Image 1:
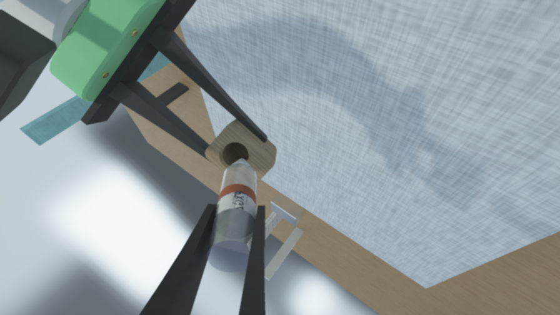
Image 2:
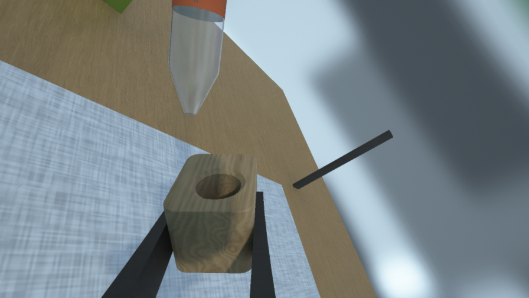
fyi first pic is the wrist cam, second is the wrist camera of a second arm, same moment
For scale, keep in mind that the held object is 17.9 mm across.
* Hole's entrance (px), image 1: x=235, y=155
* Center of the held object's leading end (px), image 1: x=242, y=161
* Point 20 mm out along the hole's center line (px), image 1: x=229, y=163
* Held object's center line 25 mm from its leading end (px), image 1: x=239, y=186
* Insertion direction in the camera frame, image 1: [0.02, -0.26, 0.97]
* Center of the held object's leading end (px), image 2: x=190, y=113
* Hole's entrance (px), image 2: x=218, y=182
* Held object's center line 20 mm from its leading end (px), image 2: x=195, y=58
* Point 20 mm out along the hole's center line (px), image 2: x=214, y=138
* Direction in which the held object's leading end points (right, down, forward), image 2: [-0.15, 0.96, 0.23]
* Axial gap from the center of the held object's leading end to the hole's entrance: 28 mm
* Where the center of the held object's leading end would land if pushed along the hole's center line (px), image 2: x=198, y=176
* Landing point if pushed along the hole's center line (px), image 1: x=248, y=150
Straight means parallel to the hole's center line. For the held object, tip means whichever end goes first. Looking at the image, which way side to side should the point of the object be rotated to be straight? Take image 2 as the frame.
Right
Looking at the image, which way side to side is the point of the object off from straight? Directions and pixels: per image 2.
Left
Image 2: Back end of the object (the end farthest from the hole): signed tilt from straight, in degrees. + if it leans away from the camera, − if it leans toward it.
12°
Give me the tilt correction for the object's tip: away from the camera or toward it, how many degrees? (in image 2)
Away from the camera, 12°
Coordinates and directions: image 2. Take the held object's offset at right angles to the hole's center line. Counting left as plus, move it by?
-8 mm
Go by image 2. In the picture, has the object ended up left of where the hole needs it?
Yes
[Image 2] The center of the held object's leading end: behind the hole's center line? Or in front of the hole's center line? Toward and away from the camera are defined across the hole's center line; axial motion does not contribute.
Behind
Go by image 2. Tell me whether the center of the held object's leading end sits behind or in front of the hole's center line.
Behind
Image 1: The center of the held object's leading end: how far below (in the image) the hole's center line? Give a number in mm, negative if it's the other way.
-4
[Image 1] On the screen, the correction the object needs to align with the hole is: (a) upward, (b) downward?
(b) downward
